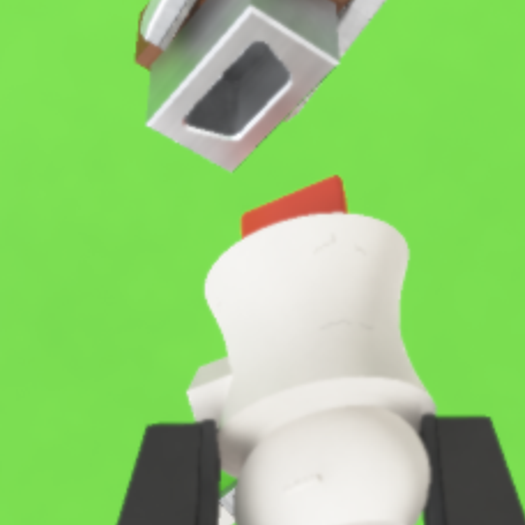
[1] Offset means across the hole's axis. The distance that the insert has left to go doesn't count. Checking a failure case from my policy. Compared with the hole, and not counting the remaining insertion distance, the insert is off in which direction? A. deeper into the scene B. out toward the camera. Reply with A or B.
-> A
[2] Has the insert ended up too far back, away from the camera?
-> Yes
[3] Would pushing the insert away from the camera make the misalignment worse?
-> Yes
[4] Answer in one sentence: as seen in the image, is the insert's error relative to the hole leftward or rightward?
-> Its error is rightward.
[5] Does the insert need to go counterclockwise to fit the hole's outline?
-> Yes
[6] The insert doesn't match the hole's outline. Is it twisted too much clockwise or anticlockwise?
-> clockwise
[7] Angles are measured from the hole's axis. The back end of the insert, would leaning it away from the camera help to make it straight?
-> No
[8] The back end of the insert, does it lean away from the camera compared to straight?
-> Yes
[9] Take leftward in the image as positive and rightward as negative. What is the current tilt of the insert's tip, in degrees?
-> 3.3°
